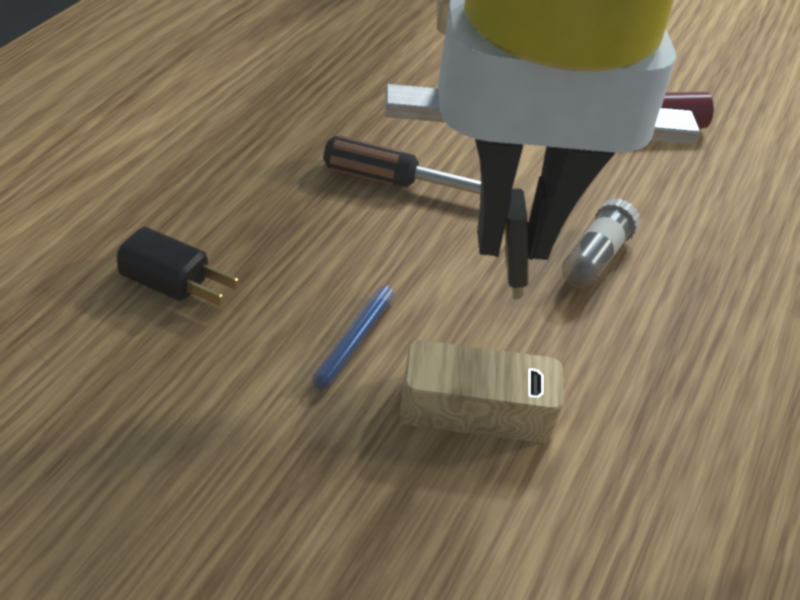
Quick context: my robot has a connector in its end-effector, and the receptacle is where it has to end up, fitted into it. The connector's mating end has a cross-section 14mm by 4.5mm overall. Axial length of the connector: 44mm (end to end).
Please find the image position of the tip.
(517, 288)
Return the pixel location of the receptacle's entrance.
(535, 383)
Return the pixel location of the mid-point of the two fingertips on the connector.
(511, 247)
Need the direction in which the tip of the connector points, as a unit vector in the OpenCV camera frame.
[0.09, 0.72, 0.68]
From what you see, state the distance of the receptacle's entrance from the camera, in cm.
44.5 cm
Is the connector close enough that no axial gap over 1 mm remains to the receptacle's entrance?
no
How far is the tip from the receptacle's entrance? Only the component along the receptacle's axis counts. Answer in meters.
0.0286 m
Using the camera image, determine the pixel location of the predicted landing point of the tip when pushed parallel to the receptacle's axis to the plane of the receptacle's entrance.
(505, 336)
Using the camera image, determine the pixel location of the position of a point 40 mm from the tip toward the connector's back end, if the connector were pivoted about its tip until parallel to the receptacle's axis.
(535, 213)
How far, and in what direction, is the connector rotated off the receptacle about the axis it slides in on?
5 degrees counterclockwise
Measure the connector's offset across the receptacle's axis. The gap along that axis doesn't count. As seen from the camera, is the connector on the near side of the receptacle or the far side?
far
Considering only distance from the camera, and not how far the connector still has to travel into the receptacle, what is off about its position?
It is too far from the camera
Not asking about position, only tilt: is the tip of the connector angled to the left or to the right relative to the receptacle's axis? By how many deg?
right, 11 deg
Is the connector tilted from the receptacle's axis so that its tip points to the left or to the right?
right
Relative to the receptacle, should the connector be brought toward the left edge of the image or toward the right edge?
It should be brought toward the right edge.
